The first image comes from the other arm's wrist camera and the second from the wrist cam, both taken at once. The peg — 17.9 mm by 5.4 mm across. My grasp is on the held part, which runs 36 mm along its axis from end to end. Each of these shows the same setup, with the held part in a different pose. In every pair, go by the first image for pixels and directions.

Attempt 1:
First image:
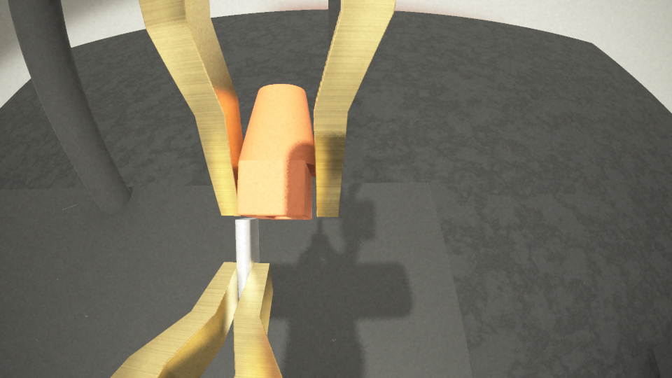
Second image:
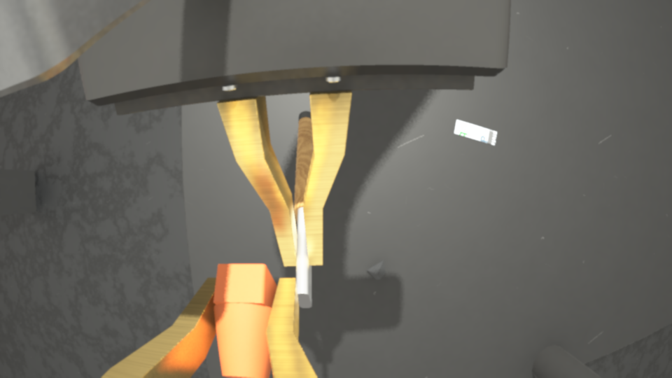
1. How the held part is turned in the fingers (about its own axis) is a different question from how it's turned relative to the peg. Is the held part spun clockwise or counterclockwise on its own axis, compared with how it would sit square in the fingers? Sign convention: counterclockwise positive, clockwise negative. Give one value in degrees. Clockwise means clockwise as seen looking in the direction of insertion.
0
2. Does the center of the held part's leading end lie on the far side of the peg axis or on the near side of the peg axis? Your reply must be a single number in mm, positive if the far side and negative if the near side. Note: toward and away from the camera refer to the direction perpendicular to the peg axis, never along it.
-29.9
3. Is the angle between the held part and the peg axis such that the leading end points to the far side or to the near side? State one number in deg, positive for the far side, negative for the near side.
-4
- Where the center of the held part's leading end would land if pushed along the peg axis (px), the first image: (279, 223)

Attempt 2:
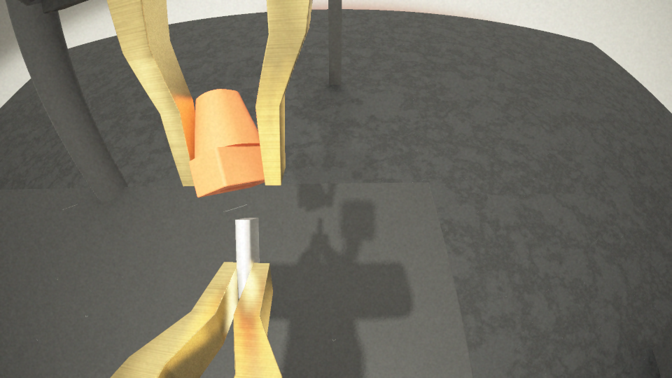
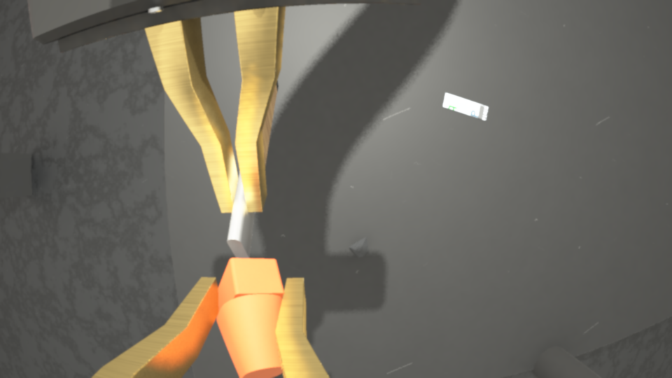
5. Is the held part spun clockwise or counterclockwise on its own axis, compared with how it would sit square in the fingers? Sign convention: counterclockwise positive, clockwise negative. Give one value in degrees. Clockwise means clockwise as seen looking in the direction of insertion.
-29
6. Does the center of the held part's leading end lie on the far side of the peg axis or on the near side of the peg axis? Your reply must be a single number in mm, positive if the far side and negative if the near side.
1.1
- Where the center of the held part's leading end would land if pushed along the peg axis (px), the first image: (239, 218)

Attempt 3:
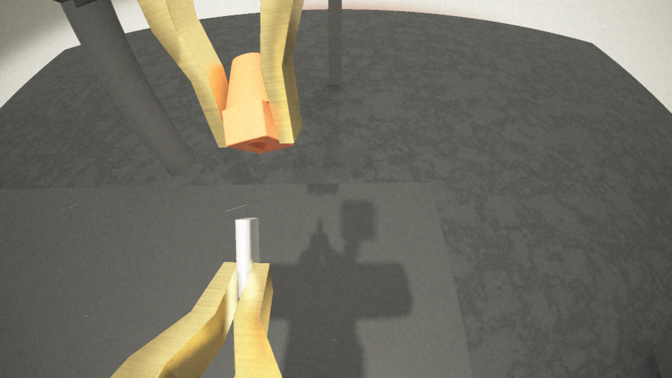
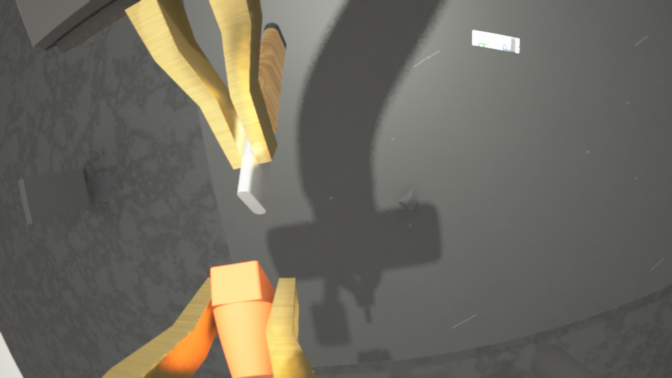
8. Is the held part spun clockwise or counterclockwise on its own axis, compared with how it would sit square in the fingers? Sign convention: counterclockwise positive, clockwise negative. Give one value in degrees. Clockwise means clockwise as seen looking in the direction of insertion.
0
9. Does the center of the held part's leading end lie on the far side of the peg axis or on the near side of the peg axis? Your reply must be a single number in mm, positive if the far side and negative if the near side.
5.4
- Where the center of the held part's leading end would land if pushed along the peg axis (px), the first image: (262, 218)

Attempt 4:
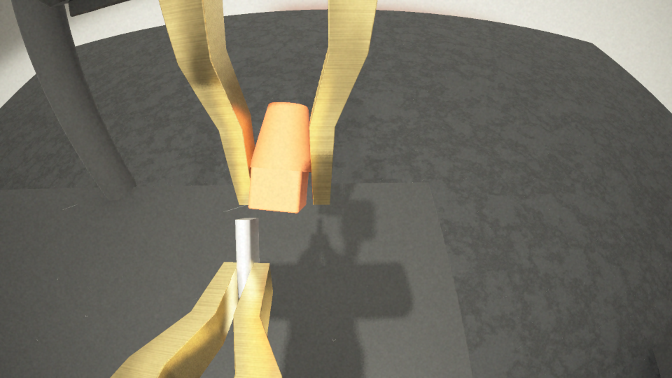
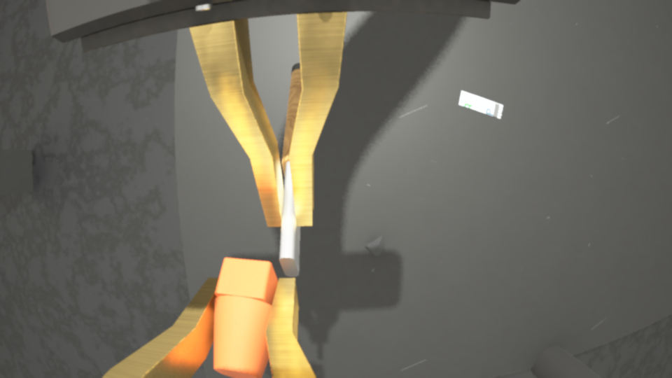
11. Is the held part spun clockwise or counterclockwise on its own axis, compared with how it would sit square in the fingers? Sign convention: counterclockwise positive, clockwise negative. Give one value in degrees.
0
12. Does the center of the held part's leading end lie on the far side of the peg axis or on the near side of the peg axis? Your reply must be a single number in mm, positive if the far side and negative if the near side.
-2.7
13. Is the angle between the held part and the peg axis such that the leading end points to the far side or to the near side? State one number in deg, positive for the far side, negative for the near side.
6
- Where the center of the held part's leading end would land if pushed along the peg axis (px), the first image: (280, 218)

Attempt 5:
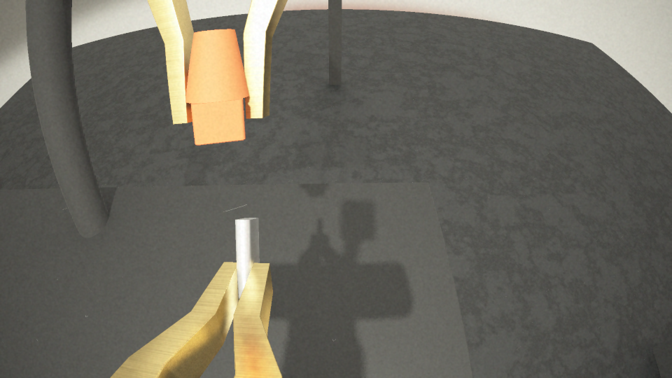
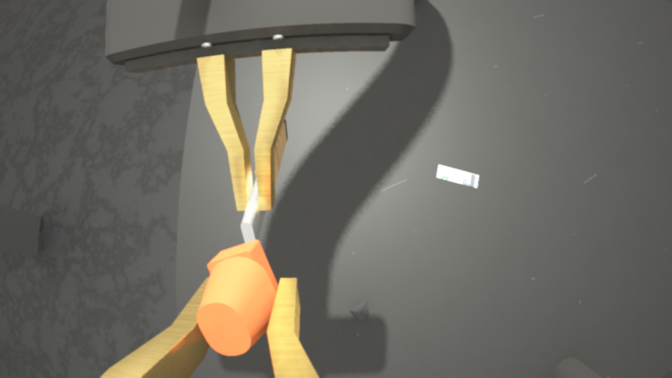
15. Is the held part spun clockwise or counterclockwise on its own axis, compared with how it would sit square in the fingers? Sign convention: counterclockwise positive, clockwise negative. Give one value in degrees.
17
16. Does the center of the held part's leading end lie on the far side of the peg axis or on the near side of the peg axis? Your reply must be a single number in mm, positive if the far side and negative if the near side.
-3.4
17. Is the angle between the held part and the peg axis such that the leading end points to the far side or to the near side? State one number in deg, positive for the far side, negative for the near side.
25
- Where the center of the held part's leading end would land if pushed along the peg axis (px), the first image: (219, 219)

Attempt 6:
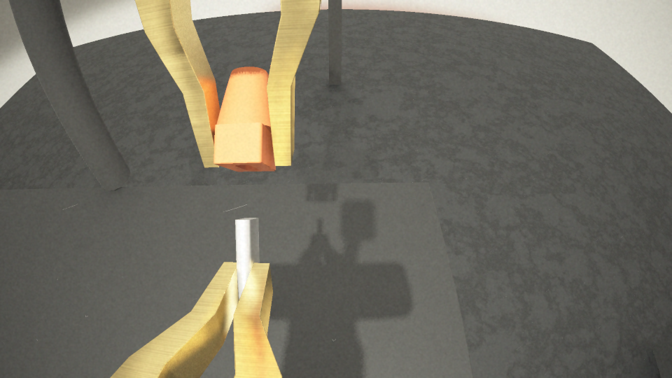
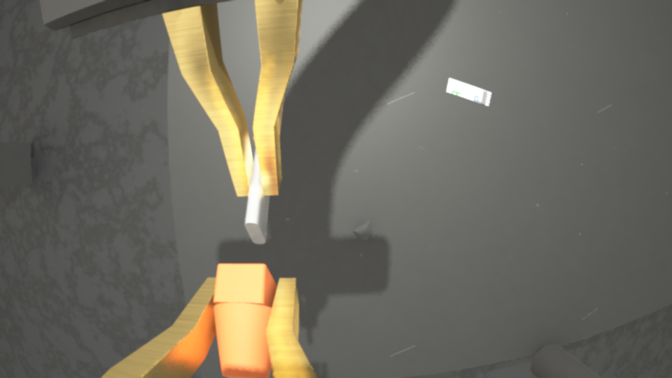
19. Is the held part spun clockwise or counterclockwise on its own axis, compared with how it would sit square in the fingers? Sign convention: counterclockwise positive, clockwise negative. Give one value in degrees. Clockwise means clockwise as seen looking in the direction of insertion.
0
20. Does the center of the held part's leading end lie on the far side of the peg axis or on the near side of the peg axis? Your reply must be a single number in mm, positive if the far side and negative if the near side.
0.0
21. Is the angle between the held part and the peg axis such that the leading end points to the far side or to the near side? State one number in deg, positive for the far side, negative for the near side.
0
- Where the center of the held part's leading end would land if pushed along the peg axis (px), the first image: (247, 218)
